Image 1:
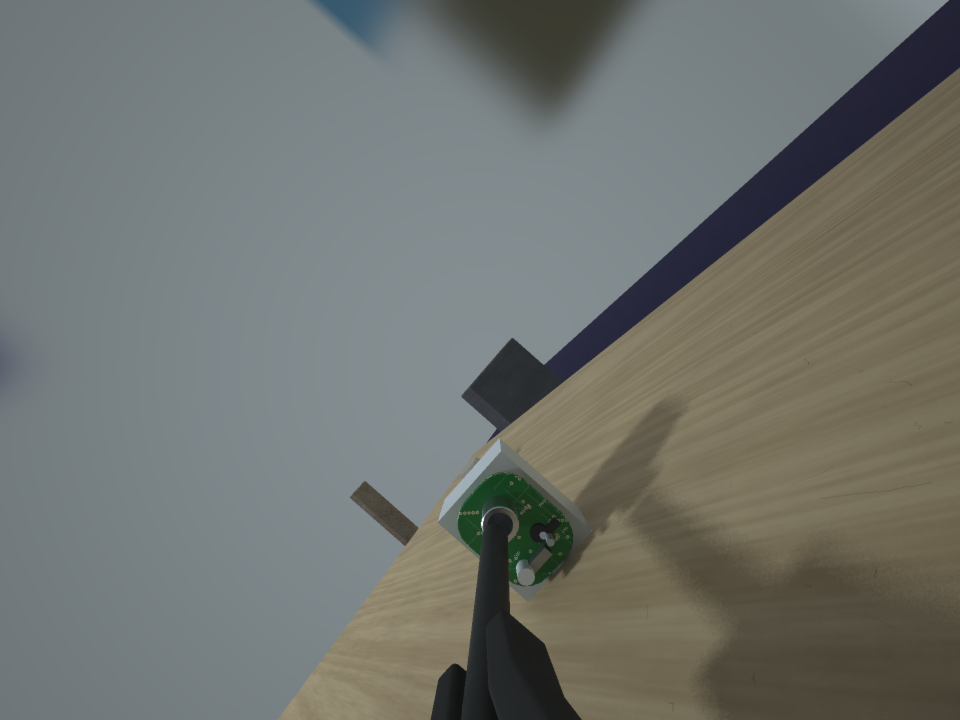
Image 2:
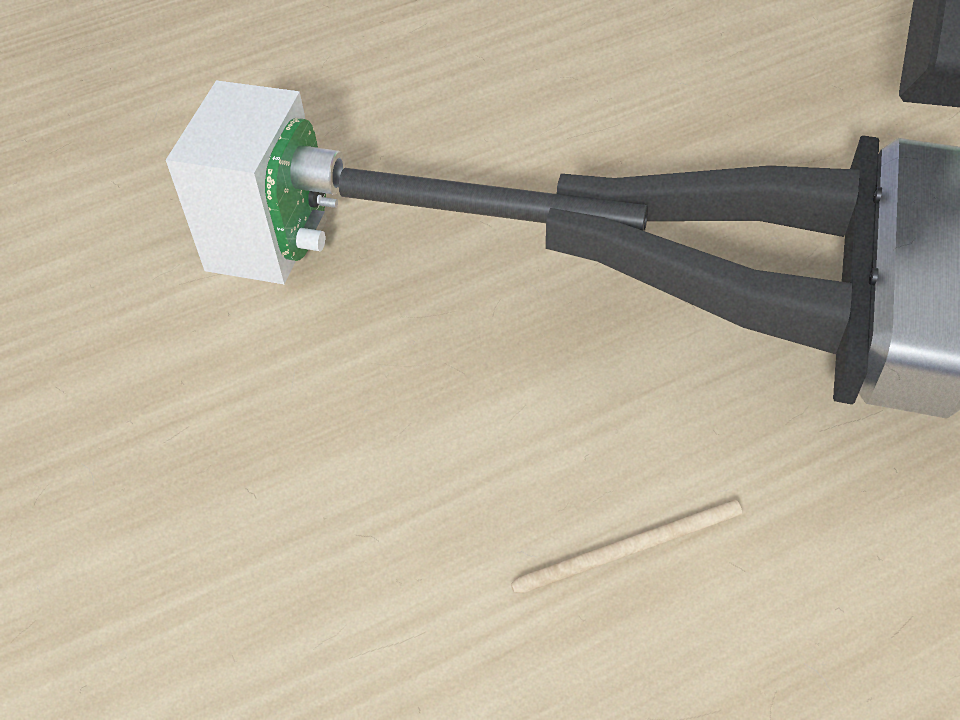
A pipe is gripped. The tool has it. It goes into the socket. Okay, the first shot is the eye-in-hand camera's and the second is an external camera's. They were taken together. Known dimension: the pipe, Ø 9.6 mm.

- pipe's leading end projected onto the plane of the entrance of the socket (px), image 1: (494, 532)
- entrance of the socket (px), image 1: (500, 525)
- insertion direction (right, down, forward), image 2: [-0.97, -0.17, 0.19]
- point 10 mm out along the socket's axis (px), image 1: (500, 535)

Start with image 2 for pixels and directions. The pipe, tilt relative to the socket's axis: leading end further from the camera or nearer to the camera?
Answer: further
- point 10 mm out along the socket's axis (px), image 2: (366, 177)

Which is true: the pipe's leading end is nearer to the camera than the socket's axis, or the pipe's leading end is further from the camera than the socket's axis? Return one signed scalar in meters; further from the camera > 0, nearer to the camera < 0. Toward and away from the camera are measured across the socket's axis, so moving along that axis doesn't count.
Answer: -0.0022

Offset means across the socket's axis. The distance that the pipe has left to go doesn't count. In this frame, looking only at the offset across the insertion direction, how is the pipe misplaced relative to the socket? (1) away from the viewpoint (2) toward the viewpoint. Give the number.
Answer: 2
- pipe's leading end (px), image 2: (344, 182)
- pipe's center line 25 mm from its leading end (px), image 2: (416, 191)
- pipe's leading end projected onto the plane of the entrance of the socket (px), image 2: (334, 180)
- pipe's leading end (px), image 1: (495, 536)

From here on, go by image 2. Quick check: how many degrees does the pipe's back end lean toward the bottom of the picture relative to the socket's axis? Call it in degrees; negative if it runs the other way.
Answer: -1

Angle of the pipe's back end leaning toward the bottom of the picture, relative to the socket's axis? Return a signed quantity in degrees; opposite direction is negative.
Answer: -1
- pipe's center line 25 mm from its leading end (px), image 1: (493, 566)

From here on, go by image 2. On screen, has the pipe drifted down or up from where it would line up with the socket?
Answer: Down
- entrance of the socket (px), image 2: (337, 172)
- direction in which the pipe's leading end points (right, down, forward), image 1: [0.05, -0.01, 1.00]
